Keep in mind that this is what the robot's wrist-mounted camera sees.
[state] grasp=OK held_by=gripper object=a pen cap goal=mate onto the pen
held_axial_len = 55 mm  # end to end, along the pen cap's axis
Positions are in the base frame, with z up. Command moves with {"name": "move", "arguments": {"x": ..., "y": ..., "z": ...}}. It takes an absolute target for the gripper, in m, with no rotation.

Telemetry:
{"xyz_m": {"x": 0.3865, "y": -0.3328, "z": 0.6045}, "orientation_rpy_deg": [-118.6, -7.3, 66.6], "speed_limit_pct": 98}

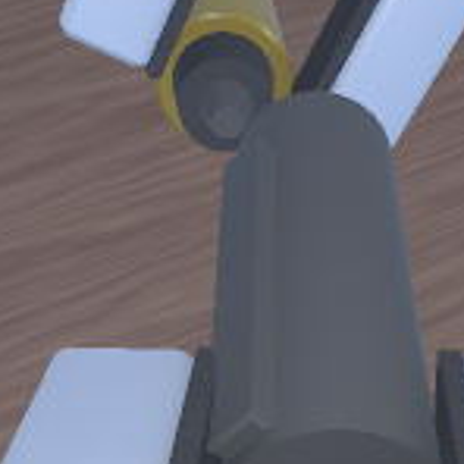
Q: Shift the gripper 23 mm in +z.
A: {"name": "move", "arguments": {"x": 0.3865, "y": -0.3328, "z": 0.6275}}
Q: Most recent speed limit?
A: 98%
